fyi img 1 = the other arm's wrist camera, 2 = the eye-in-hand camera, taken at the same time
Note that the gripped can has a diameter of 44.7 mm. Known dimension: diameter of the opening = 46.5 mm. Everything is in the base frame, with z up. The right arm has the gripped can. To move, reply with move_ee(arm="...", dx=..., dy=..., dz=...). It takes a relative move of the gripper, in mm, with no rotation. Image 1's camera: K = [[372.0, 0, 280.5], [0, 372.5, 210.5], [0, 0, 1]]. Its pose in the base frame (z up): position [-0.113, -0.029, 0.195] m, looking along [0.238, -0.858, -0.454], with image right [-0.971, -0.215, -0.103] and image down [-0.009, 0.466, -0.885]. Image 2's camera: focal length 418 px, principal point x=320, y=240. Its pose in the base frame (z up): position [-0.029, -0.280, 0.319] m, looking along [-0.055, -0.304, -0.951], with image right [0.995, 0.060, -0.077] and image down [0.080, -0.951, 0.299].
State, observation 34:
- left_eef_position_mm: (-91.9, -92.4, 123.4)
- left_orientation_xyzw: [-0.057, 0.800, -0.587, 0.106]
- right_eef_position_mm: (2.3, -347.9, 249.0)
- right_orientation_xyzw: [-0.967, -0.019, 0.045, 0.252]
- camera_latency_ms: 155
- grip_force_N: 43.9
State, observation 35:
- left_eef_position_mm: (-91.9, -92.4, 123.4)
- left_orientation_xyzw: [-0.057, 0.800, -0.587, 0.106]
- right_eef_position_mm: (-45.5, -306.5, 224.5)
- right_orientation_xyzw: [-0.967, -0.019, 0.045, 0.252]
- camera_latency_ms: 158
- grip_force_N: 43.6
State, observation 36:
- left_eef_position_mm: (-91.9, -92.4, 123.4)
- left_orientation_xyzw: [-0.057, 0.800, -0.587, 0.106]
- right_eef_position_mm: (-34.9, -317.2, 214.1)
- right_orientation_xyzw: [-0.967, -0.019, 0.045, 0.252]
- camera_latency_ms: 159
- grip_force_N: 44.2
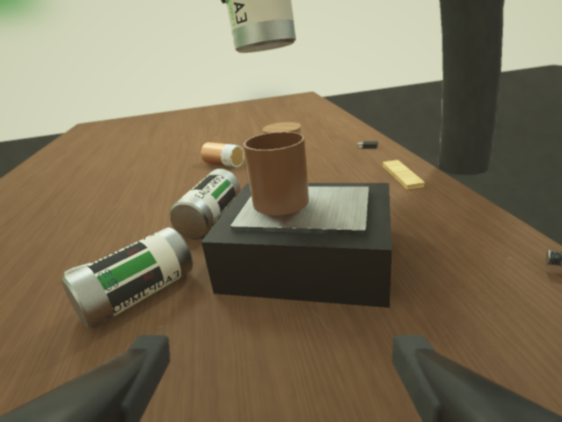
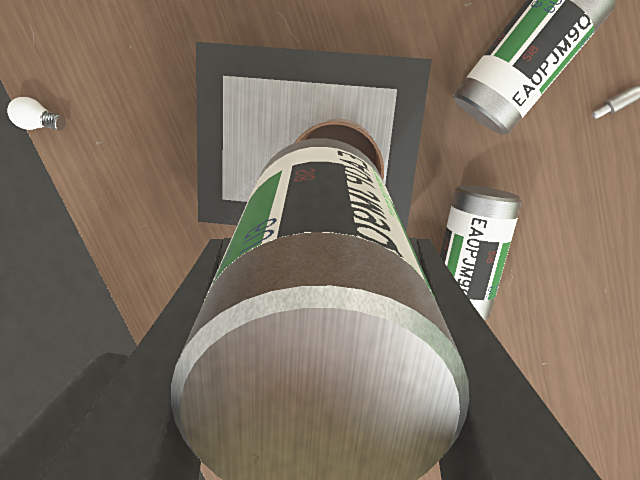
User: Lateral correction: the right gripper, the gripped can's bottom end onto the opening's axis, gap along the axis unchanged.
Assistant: move_ee(arm="right", dx=1.9, dy=0.4, dz=0.0)
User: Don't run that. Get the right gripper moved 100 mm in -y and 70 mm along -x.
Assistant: move_ee(arm="right", dx=-70.0, dy=-100.0, dz=0.0)
